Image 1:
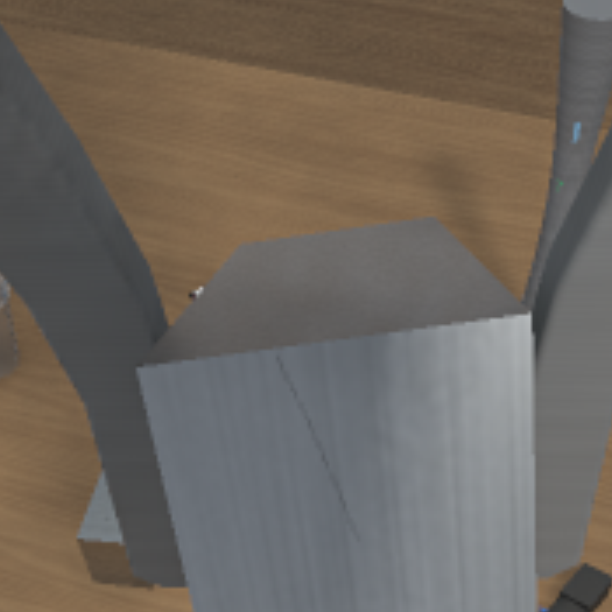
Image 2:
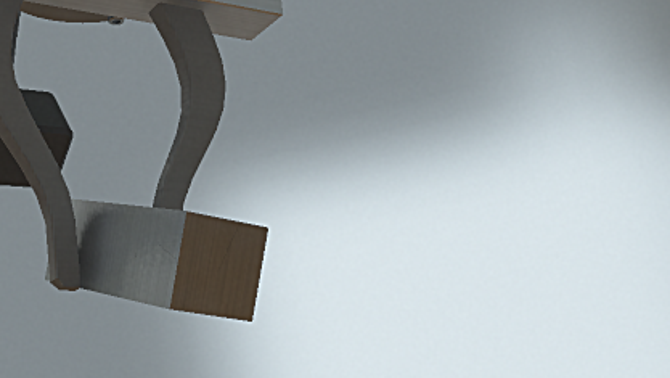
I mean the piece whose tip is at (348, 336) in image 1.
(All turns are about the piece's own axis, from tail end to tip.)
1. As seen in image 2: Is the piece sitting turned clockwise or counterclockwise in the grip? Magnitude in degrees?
clockwise, 6°
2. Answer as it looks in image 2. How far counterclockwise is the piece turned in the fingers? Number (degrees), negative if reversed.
-6
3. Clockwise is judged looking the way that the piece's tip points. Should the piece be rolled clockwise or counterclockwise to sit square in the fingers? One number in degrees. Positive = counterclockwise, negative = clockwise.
-6
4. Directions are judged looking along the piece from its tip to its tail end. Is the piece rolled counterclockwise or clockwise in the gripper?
clockwise
